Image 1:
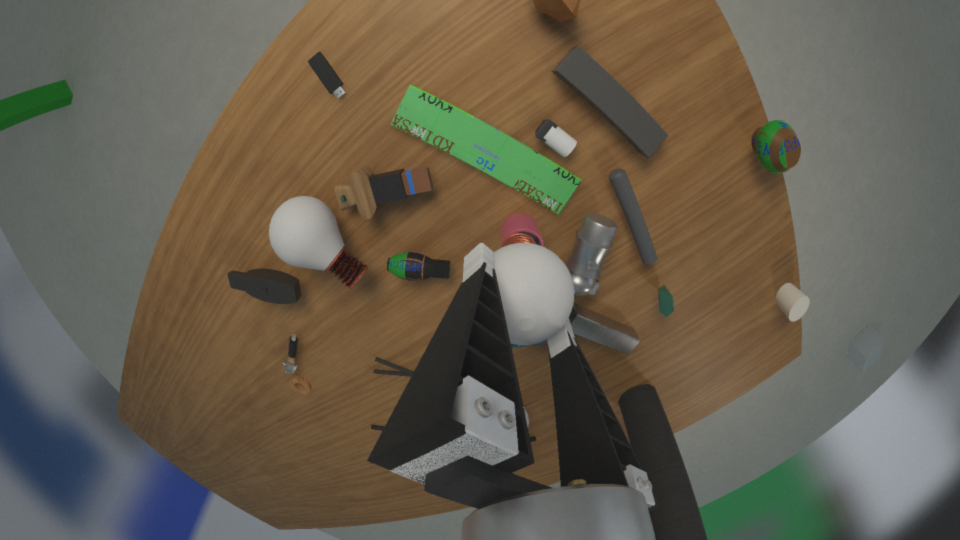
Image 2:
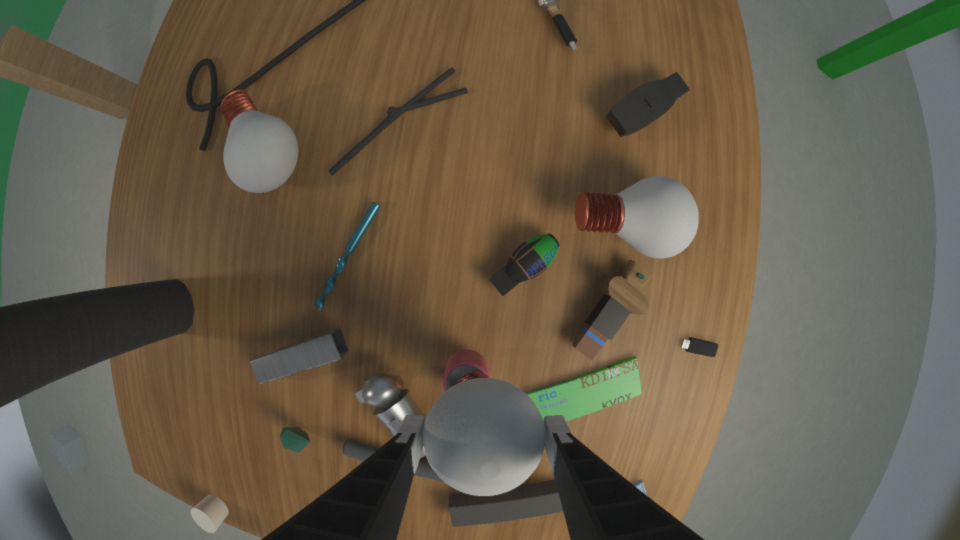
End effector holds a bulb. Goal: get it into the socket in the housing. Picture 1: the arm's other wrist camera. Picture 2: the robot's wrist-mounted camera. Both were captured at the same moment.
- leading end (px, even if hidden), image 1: (519, 249)
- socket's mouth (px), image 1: (522, 248)
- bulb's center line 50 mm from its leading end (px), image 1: (522, 285)
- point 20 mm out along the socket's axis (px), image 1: (525, 262)
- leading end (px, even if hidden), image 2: (475, 390)
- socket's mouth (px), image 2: (466, 385)
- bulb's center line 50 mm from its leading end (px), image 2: (482, 427)
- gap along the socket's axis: 7.8 mm
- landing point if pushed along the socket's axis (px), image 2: (475, 385)
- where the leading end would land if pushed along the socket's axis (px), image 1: (518, 244)
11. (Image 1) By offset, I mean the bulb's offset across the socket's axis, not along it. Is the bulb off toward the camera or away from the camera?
toward the camera
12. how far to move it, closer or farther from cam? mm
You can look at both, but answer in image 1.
farther, 4.3 mm
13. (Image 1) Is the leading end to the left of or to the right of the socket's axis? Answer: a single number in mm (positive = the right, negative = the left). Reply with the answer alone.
-2.8
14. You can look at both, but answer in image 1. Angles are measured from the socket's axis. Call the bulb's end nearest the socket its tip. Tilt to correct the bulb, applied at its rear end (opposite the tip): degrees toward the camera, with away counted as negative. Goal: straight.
-2°
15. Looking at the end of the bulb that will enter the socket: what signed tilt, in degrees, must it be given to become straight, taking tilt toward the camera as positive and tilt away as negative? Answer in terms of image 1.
2°
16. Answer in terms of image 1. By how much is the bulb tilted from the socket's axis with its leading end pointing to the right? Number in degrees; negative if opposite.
1
